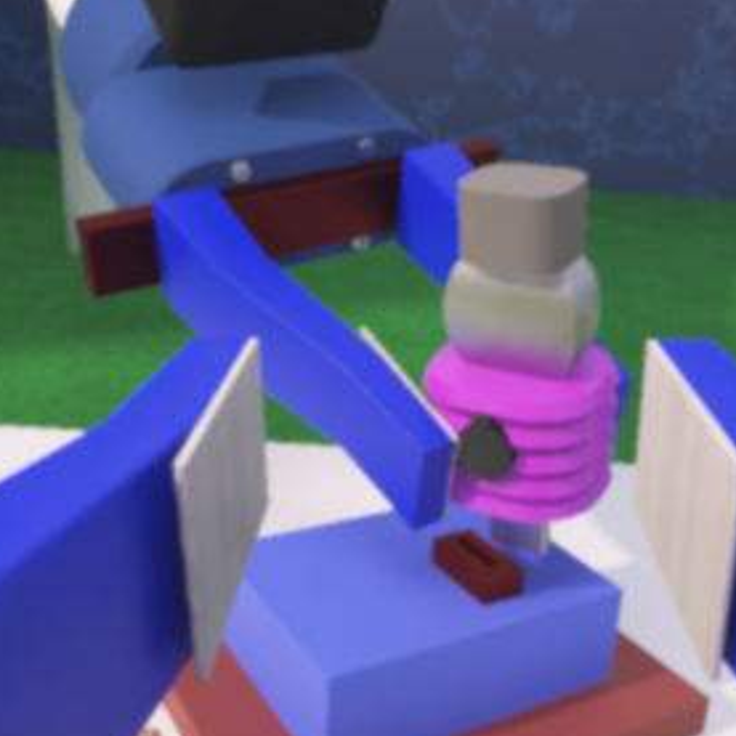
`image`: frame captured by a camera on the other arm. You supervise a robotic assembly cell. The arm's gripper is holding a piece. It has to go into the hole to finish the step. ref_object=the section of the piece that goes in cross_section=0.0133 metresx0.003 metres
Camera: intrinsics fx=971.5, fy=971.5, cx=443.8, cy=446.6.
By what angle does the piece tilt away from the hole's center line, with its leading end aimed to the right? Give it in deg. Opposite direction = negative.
+5.0
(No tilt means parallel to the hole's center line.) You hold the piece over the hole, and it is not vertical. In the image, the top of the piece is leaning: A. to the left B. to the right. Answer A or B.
A
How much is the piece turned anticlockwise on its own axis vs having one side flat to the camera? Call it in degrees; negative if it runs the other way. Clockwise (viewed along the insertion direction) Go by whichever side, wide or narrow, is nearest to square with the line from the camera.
-23.7
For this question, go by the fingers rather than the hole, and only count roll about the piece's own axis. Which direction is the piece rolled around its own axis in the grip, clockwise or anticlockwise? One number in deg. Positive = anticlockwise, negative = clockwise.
+29.8
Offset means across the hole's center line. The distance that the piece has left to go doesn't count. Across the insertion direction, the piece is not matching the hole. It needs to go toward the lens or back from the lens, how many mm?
Back from the lens, 3 mm.
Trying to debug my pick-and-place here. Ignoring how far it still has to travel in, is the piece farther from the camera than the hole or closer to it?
Closer
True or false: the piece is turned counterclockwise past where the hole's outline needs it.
True
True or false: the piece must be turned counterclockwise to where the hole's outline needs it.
False
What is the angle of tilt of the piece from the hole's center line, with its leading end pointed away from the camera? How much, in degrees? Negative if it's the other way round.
+9.2
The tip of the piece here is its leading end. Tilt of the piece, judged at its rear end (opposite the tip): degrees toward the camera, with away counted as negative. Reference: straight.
9.2°
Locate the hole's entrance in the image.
(478, 551)
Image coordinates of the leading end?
(519, 544)
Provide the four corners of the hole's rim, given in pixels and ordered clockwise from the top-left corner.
(455, 540), (467, 537), (502, 564), (489, 567)
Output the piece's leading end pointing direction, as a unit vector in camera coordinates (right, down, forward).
[0.03, 0.86, 0.52]
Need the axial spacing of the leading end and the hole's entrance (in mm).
5 mm
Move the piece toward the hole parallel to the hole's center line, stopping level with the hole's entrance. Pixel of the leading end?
(517, 563)
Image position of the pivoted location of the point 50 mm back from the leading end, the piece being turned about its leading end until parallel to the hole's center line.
(545, 313)
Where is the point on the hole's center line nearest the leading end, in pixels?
(480, 532)
